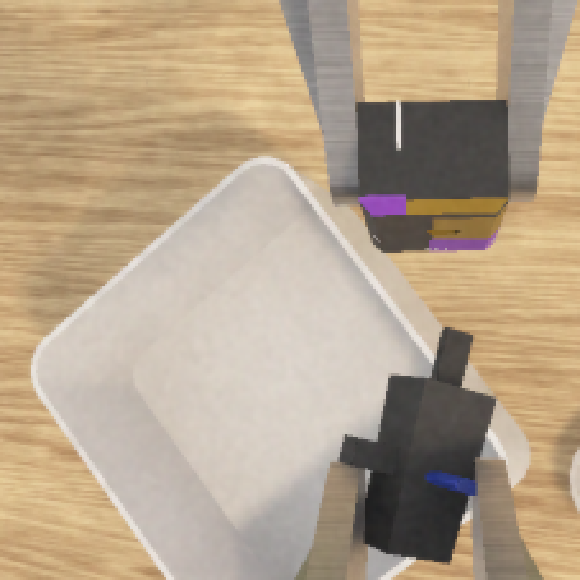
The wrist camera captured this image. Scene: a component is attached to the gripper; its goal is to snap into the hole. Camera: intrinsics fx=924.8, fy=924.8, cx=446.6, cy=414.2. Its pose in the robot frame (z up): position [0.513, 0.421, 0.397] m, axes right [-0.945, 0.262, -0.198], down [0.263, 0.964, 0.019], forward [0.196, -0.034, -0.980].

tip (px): x=456, y=330
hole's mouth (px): x=443, y=232
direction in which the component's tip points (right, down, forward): [0.23, -0.97, 0.04]
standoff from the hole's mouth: 15 mm
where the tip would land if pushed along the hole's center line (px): x=453, y=239
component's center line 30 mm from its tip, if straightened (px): x=460, y=509
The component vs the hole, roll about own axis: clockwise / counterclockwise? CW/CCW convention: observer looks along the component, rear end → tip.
clockwise
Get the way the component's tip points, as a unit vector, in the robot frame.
[-0.46, -0.88, -0.11]
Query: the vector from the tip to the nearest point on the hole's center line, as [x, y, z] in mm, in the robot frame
[0.3, -0.2, 6.6]
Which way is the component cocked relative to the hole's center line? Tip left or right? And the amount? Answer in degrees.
right, 15 degrees
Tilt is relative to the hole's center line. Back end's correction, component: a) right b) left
a
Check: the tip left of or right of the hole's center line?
right
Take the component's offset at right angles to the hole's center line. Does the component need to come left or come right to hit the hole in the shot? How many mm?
Left, 2 mm
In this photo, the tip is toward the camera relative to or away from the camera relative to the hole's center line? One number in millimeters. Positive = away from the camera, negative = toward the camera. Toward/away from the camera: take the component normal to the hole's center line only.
6
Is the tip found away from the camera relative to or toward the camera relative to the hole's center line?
away
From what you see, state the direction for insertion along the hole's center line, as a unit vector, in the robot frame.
[-0.24, -0.97, -0.02]
